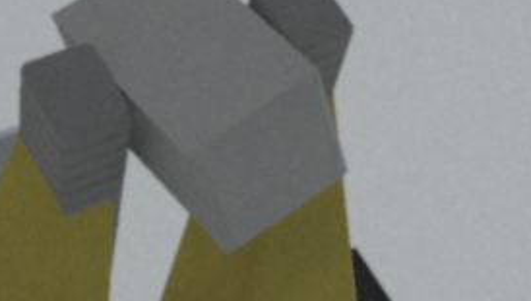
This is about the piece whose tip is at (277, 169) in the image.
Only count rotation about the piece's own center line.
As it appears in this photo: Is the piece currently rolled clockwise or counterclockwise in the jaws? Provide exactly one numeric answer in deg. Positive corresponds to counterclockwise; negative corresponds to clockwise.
14
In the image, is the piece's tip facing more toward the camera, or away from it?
Toward
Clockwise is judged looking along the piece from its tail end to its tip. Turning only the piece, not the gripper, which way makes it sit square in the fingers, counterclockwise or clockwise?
Counterclockwise
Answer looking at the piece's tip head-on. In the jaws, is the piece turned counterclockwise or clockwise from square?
Counterclockwise
